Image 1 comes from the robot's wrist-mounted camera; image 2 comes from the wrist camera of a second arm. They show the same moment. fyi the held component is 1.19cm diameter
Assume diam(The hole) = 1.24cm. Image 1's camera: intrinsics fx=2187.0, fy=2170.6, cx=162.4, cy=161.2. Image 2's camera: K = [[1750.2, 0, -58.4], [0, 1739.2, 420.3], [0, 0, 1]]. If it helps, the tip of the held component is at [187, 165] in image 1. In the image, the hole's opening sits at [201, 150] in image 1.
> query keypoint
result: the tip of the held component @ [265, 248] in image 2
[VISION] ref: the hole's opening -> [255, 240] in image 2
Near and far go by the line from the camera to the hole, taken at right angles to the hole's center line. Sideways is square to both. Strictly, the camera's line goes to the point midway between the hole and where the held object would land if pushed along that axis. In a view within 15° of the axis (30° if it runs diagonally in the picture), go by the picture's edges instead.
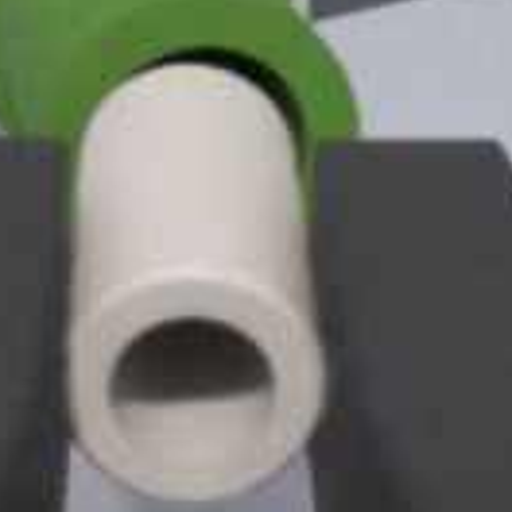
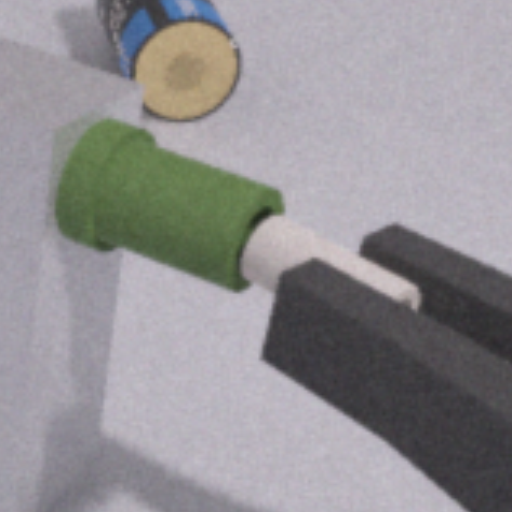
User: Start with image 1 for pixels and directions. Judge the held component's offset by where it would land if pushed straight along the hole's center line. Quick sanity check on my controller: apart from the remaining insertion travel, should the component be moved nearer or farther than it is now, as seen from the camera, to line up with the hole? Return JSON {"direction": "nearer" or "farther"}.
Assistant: {"direction": "farther"}
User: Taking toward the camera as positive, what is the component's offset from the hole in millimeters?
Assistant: 0.6 mm
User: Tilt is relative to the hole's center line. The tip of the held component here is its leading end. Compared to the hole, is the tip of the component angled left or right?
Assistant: Right.
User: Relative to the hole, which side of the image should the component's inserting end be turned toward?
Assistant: Left
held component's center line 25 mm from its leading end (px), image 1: [191, 372]
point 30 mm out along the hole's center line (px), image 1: [325, 366]
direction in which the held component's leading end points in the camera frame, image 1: [0.00, -0.37, 0.93]
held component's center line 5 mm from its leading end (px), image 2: [288, 260]
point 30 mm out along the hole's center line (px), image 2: [420, 302]
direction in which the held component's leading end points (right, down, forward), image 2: [-0.67, -0.48, 0.57]
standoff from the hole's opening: 2.5 mm
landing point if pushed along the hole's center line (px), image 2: [252, 243]
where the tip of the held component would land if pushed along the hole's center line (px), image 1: [179, 151]
